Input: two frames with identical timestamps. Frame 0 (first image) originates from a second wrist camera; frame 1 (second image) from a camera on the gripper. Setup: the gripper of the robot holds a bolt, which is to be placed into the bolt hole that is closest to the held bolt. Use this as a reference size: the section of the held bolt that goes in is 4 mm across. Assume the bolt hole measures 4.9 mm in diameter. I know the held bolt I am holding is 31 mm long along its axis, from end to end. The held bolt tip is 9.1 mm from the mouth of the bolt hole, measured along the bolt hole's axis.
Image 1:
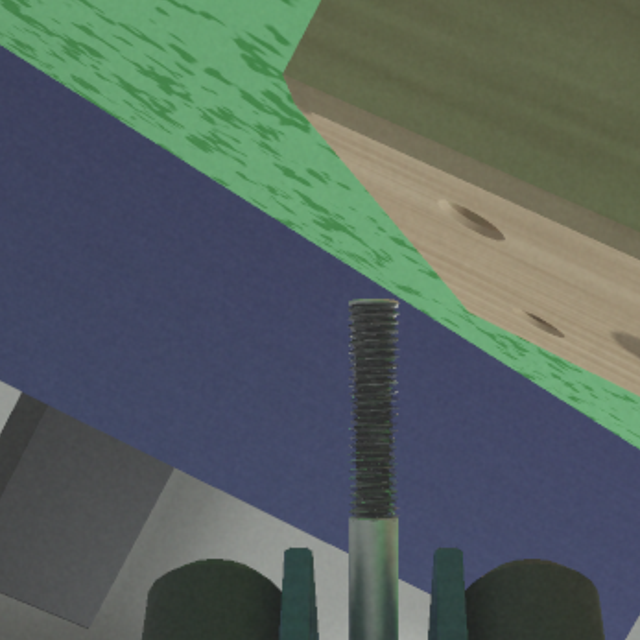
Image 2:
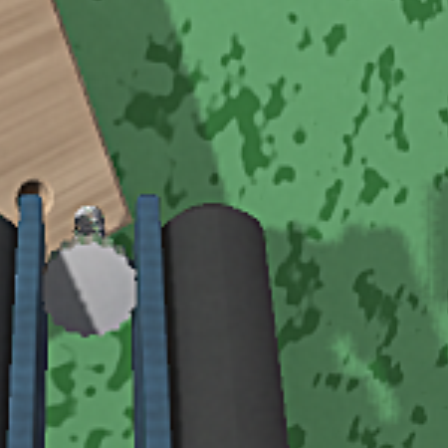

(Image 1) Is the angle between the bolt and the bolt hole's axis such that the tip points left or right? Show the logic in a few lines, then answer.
Tip at (373, 301)
20 mm back along its center line: (373, 563)
If it were straight, that would be at (248, 532)
The difference has a component of 124.7 px right
At about 12.91 px/mm, that's 124.7 / 12.91 = 9.7 mm
Its back end leans asin(9.7 / 20) = 29° that way, so its tip points left
Final answer: Left
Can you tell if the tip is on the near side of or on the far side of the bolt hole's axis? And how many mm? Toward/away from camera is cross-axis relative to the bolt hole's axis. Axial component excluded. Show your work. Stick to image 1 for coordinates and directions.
Image 1: tip at (373, 301), bolt hole at (471, 220)
Image 2: tip at (89, 219), bolt hole at (34, 198)
Let g be the gap along the axis, d the offset away from image 1's camera, and s the offset to the right in image 1
s ≈ -3.6 mm
In image 1 it looks 8.6 mm out along the axis: 0.98 g + 0.2 d = 8.6
In image 2 it looks -0.2 mm across the axis (down is positive): -0.92 d + 0.4 s = -0.2
Solving: g = 9.1 mm, d = -1.3 mm
Final answer: Near side, 1.3 mm
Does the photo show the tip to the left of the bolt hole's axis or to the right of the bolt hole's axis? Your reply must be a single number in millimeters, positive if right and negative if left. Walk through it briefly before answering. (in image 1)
Tip at (373, 301), bolt hole at (471, 220)
Gap along the axis ≈ 9.1 mm
Pushed straight in, it lands at (431, 193)
Its miss has a component of 47.5 px left
Scale that way ≈ 13.27 px/mm
Offset = 47.5 / 13.27 = 3.6 mm
Final answer: -3.6
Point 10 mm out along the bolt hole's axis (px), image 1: (407, 337)
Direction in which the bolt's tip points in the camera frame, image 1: [0.00, -0.99, -0.12]
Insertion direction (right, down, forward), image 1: [0.48, -0.87, -0.09]
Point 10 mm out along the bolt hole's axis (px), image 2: (68, 212)
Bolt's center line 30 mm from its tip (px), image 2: (89, 286)
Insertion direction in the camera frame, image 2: [-0.48, -0.19, 0.86]
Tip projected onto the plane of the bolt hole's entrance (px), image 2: (58, 206)
